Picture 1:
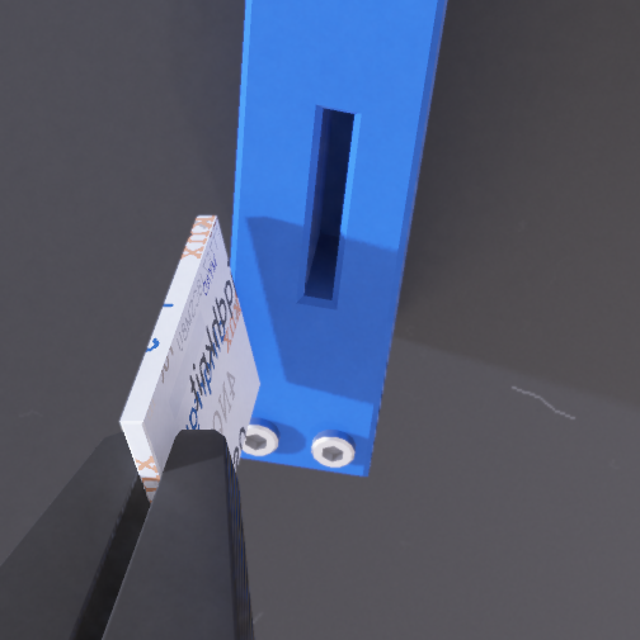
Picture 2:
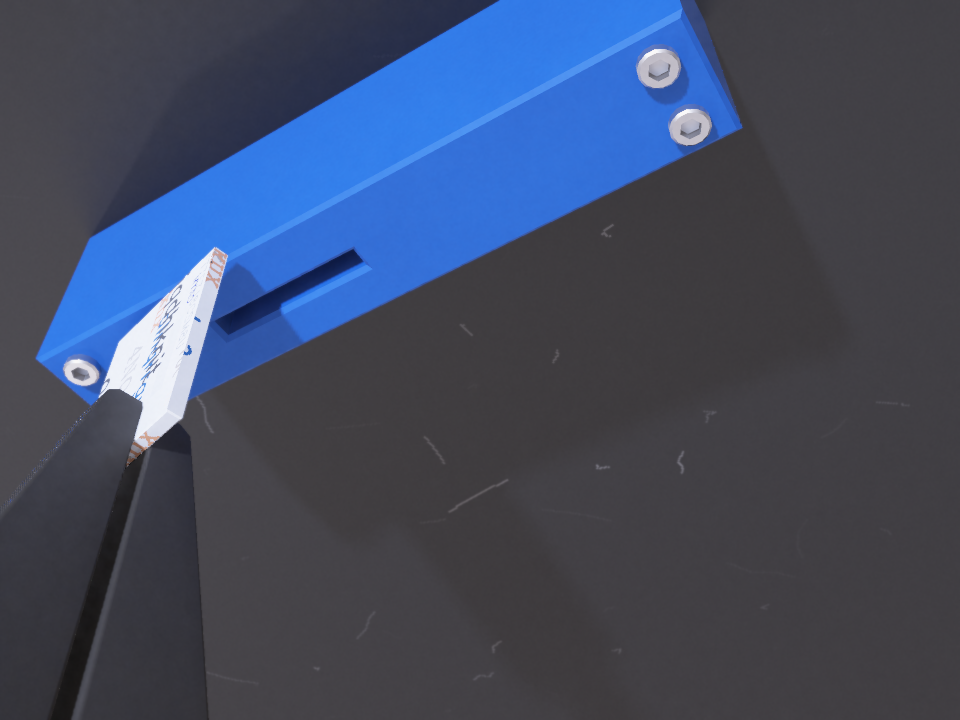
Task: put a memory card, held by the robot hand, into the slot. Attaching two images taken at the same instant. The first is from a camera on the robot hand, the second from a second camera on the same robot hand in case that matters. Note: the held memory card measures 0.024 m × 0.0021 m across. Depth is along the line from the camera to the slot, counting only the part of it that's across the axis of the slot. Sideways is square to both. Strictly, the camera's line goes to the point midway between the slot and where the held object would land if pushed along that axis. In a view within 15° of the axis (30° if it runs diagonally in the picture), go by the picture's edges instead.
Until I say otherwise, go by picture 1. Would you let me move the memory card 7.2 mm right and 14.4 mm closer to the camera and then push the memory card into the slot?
No. Twist the memory card 14 degrees clockwise, as seen from its back end. Then make that move, and guide it straight in.
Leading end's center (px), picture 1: [230, 303]
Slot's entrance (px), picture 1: [326, 213]
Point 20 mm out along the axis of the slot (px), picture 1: [296, 332]
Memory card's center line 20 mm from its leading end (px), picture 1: [191, 426]
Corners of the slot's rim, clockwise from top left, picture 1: [322, 111], [353, 117], [331, 304], [302, 299]
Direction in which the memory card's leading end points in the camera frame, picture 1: [0.00, -0.66, 0.75]
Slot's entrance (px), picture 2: [288, 296]
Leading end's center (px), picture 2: [172, 299]
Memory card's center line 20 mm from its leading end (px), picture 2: [140, 396]
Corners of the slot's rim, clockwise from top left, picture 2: [213, 323], [352, 251], [366, 267], [227, 338]
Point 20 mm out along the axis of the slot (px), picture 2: [268, 391]
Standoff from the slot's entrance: 2.0 mm
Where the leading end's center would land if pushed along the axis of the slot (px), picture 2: [174, 290]
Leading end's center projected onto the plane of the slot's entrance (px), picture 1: [234, 292]
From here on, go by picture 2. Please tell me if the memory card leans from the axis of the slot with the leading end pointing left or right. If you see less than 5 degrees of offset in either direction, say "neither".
neither
